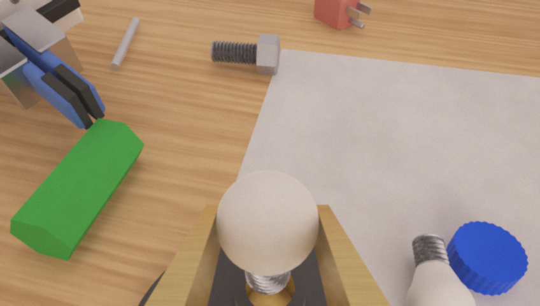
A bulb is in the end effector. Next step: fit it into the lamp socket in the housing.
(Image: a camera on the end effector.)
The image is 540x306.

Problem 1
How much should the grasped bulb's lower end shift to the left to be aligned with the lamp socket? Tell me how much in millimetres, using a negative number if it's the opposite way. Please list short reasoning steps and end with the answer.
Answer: Lower end at [267, 273], lamp socket at [270, 286]
Gap along the axis ≈ 7.3 mm
Pushed straight in, it lands at [267, 284]
Its miss has a component of 2.8 px to the left
Scale that way ≈ 3.14 px/mm
Offset = 2.8 / 3.14 = 0.9 mm
Answer: -0.9
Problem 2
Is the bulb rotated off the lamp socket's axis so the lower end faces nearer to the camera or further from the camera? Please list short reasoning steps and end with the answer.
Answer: If it were straight, the bulb would be seen about 27° from end-on
It's seen about 24° from end-on
Its back end leans 27 - 24 = 3° nearer to the camera, so its lower end points further from the camera
Answer: further
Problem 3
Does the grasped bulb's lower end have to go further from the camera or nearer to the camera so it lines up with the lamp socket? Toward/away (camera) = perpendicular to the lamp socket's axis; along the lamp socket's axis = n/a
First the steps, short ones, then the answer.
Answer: Lower end at [267, 273], lamp socket at [270, 286]
Gap along the axis ≈ 7.3 mm
Pushed straight in, it lands at [267, 284]
Its miss has a component of 2.1 px further from the camera
Scale that way ≈ 3.0 px/mm
Offset = 2.1 / 3.0 = 0.7 mm
Answer: nearer
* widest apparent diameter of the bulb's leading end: 44 px
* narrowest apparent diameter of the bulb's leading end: 42 px
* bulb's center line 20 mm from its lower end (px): [267, 241]
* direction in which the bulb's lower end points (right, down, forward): [0.00, 0.66, 0.75]
